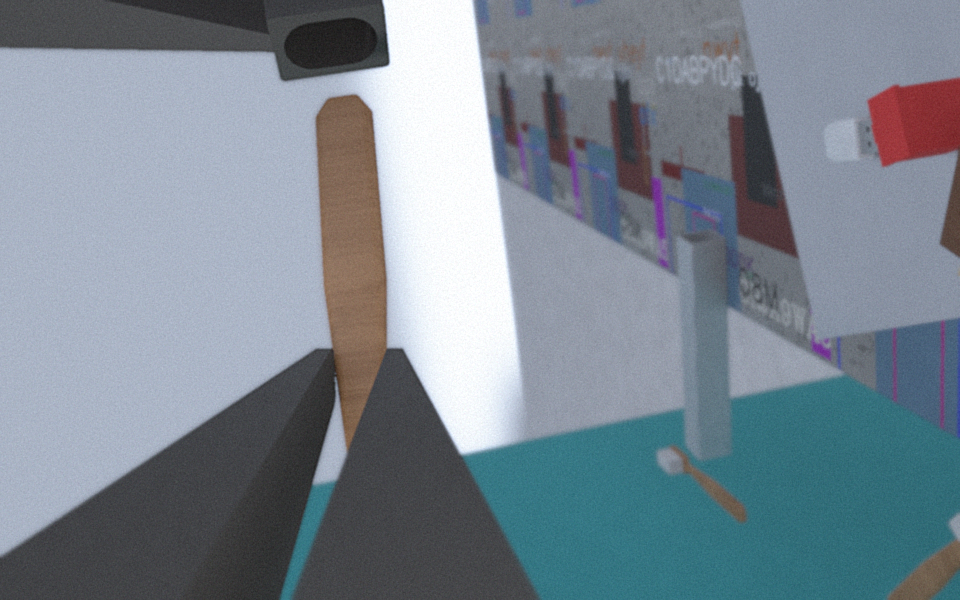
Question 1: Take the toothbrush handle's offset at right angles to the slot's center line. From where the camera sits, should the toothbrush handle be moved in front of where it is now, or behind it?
in front

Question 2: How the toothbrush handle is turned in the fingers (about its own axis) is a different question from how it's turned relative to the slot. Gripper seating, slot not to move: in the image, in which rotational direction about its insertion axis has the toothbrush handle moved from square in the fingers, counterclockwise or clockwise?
Counterclockwise

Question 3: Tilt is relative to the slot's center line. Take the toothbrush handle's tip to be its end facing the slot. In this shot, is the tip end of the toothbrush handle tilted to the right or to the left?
It's tilted to the right.

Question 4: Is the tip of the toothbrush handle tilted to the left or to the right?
The tip is tilted to the right.

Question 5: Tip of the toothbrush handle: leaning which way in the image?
Right

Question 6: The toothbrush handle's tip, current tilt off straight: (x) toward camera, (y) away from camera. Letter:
x

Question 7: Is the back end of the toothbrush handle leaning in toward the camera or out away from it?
away

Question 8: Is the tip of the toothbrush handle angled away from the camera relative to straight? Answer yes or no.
no

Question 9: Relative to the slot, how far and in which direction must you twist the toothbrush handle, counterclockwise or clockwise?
Twist it 6° clockwise.

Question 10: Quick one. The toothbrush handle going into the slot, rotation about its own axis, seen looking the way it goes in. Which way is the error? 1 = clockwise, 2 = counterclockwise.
2

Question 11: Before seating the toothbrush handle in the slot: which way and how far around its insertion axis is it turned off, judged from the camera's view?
counterclockwise 6°
